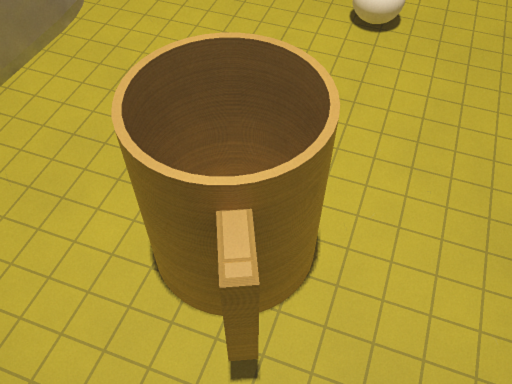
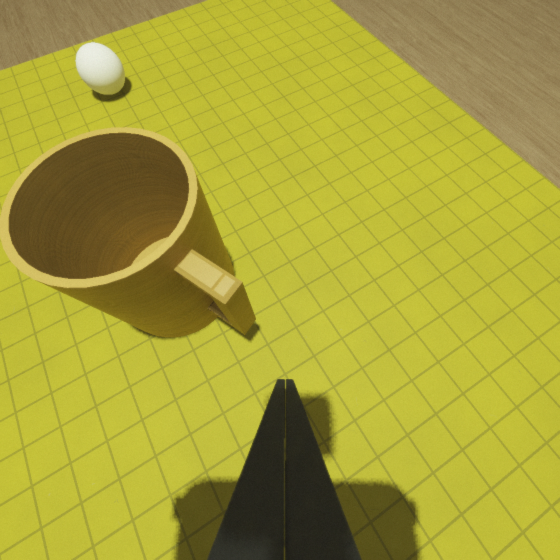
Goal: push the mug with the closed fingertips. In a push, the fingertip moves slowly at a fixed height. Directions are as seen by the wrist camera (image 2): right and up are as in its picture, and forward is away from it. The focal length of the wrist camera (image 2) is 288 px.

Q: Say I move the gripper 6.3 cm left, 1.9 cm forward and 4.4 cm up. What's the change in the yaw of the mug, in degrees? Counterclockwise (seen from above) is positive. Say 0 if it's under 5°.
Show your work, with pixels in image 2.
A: The push goes from [285, 383] to [164, 286].
In image 2, it goes mostly left.
The center of mass is at [162, 261]. Projected to the push's height, it's at [151, 249].
The push's line passes below the center of mass.
Pushing left, below the center of mass, turns it clockwise.
Answer: -8
